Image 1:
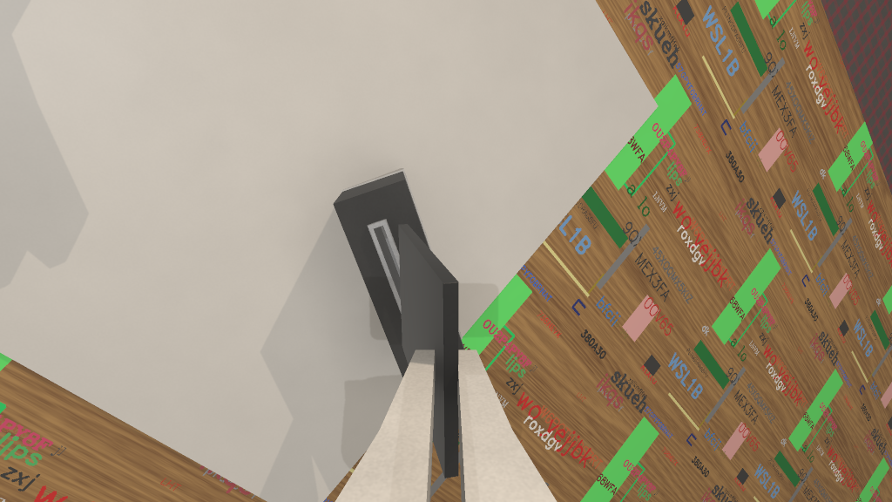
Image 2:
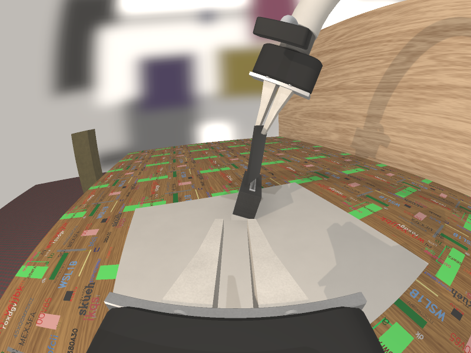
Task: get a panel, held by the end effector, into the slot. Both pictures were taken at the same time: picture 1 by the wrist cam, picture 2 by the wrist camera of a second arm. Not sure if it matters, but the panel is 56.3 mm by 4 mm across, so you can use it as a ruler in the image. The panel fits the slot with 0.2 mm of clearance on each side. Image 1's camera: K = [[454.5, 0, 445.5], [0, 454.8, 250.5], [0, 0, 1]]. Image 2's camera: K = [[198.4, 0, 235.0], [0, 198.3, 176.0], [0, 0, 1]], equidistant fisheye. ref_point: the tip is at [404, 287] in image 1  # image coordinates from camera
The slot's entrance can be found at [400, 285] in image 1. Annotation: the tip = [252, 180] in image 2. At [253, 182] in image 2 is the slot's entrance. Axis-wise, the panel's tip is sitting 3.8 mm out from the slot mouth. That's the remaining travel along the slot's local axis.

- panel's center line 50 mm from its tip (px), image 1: [425, 331]
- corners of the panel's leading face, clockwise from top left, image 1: [398, 224], [407, 223], [410, 345], [402, 346]
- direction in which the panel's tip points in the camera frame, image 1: [-0.23, -0.22, 0.95]
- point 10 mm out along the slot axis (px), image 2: [255, 176]
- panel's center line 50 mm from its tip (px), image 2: [258, 149]
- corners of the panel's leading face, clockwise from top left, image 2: [244, 184], [257, 175], [259, 175], [247, 185]
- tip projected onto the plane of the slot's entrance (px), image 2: [252, 182]
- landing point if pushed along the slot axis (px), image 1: [404, 284]
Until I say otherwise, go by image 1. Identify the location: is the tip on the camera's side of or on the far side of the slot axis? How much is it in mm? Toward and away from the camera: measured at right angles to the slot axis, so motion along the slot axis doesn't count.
camera's side, 0.5 mm
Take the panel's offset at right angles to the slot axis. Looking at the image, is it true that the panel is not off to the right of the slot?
No
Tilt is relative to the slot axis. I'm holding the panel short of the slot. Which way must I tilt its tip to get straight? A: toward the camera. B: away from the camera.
A
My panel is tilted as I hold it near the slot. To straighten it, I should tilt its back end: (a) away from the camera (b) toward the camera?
a
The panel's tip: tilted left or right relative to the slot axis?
left
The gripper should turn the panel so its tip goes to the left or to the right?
So the tip goes to the right.
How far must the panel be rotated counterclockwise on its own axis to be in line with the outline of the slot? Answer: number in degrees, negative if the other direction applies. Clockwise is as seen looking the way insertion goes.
18
